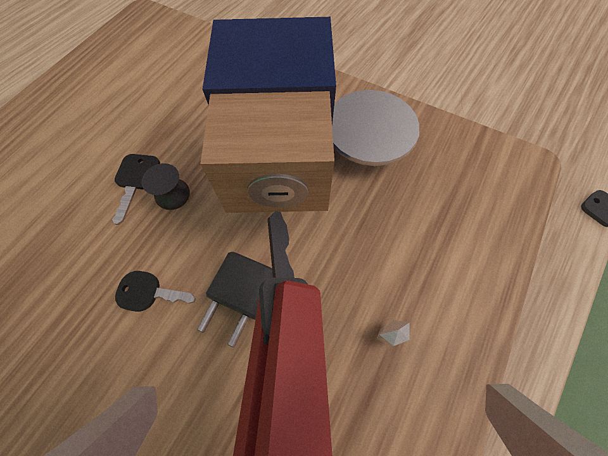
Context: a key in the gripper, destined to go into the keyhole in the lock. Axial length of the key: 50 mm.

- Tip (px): [276, 212]
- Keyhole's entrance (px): [278, 193]
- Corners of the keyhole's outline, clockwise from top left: [267, 192], [288, 192], [288, 195], [268, 195]
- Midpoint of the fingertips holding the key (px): [289, 287]
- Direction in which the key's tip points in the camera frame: [-0.13, -0.92, 0.37]
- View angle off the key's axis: 65°
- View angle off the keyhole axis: 60°
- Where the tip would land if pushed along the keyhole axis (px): [277, 193]
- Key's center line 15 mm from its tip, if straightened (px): [276, 245]
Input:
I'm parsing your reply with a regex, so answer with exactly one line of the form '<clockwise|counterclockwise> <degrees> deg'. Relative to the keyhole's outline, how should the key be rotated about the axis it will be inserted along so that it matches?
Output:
counterclockwise 33 deg
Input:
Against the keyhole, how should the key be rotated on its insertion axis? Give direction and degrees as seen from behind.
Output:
Anticlockwise 33°
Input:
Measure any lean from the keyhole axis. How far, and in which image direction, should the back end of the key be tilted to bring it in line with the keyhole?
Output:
7° to the left
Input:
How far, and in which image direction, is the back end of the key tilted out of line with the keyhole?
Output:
7° to the right
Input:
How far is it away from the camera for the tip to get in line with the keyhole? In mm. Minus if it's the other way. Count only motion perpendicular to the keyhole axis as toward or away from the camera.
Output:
1
